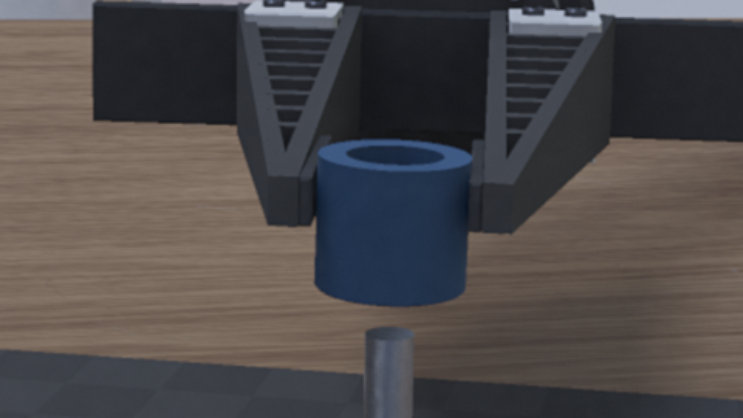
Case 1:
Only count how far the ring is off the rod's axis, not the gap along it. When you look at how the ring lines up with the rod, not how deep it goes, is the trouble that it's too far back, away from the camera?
No
